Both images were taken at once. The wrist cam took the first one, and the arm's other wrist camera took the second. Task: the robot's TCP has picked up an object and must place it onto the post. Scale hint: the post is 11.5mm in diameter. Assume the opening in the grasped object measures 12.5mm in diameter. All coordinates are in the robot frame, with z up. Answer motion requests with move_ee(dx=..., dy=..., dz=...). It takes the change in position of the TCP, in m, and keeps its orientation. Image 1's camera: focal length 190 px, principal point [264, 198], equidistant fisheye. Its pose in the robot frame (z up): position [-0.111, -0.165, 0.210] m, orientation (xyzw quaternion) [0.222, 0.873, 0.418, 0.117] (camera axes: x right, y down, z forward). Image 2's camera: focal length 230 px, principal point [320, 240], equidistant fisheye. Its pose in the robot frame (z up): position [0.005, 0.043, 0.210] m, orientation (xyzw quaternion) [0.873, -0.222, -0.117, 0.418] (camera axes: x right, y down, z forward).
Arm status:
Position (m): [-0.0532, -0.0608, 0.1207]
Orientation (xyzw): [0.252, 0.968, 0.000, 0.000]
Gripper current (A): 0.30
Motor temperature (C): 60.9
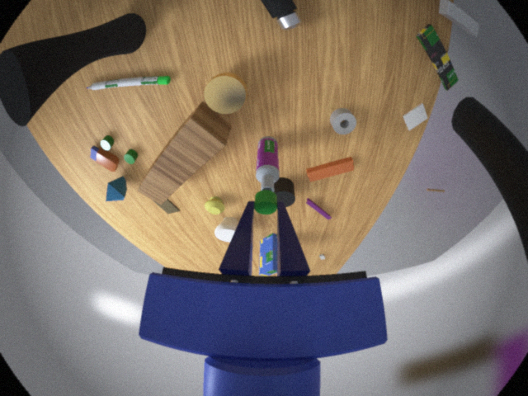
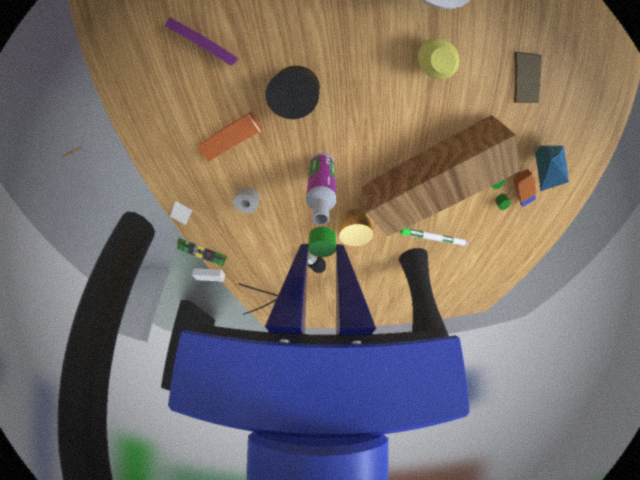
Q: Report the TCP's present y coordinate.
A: -0.0608

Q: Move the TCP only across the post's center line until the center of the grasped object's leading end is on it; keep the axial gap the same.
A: move_ee(dx=0.0011, dy=0.0047, dz=0.0000)
